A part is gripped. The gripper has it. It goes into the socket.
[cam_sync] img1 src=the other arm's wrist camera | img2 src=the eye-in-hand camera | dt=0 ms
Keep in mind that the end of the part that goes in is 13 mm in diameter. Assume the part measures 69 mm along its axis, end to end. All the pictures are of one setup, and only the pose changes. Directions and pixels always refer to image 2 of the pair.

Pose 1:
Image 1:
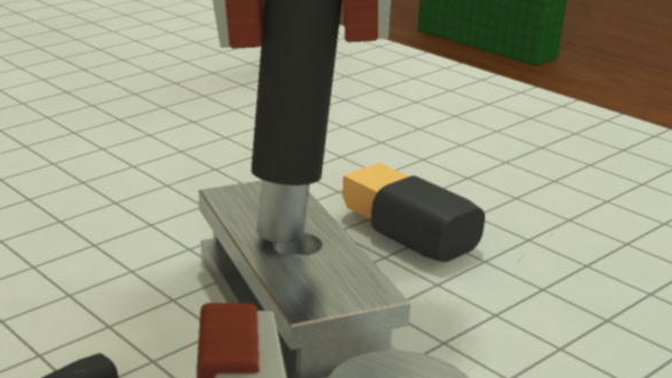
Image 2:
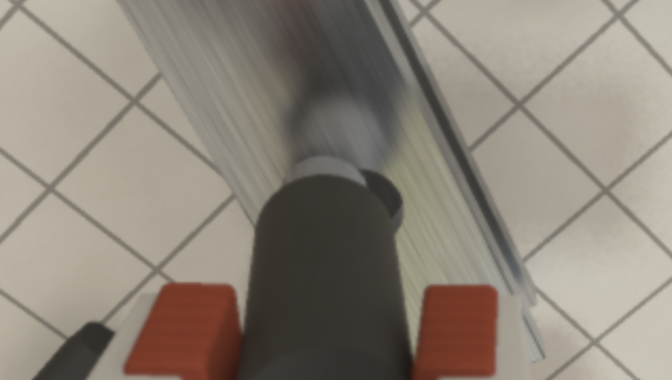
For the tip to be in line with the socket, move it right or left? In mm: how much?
Right, 5 mm
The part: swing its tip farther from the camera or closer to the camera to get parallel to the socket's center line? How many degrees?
Closer, 7 deg
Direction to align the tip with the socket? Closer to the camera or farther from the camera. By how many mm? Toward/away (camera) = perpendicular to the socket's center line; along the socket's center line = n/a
Farther, 2 mm
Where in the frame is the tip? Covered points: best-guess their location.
[324, 196]

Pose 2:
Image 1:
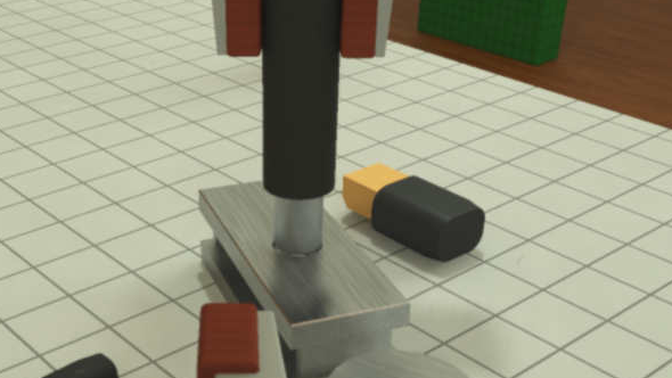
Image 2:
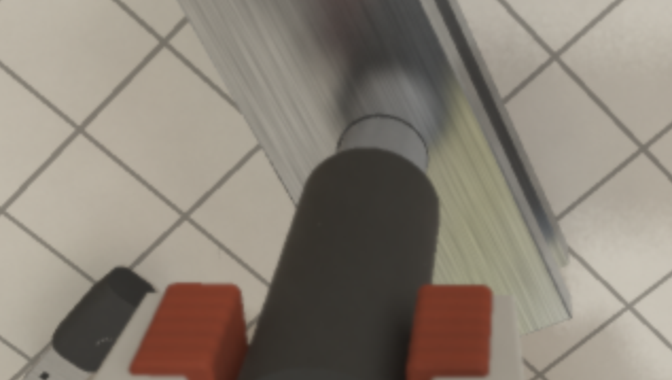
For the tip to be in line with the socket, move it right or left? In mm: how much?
0 mm
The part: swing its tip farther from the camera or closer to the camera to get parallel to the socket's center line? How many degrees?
0 deg
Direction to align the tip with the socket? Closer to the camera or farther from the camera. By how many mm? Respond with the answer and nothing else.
0 mm
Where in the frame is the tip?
[383, 156]
